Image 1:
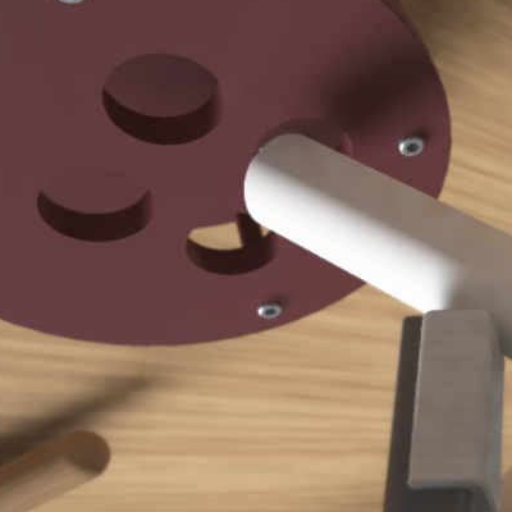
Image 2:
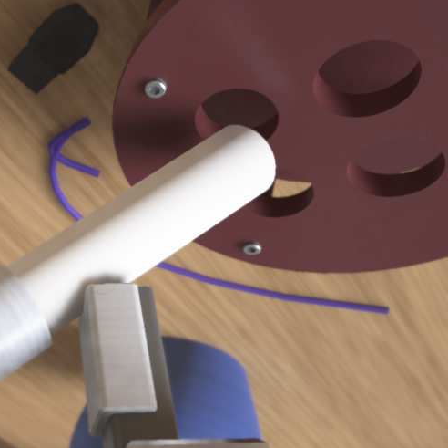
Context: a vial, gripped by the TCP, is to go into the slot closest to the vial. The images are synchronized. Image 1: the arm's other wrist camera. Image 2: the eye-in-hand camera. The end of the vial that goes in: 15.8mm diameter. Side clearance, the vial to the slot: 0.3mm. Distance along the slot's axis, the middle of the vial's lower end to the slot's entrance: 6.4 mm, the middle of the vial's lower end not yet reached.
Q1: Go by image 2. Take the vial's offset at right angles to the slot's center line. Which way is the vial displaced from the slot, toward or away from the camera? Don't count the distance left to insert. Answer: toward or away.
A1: away
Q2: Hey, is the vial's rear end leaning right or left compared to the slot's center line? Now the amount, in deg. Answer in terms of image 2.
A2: 35° left
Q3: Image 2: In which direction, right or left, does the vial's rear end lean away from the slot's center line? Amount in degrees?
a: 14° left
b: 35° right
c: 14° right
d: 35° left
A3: d
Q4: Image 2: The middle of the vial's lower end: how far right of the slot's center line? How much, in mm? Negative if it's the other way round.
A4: 4
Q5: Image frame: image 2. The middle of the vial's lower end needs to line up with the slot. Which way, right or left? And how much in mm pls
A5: 4 mm left
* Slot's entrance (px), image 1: (304, 156)
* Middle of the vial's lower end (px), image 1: (280, 178)
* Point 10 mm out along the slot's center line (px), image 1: (317, 198)
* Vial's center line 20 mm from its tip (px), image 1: (372, 226)
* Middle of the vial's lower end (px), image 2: (246, 158)
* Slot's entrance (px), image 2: (235, 121)
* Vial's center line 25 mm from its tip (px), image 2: (155, 217)
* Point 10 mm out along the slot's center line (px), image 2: (227, 155)
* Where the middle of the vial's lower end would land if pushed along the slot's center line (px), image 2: (251, 136)
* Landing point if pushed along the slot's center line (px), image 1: (272, 152)
